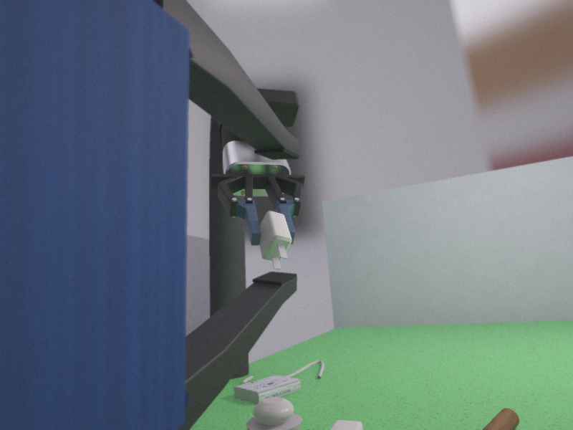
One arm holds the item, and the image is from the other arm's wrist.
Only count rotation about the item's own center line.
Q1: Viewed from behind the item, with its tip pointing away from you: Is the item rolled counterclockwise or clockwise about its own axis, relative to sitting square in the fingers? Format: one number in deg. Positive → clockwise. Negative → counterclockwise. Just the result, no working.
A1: -18
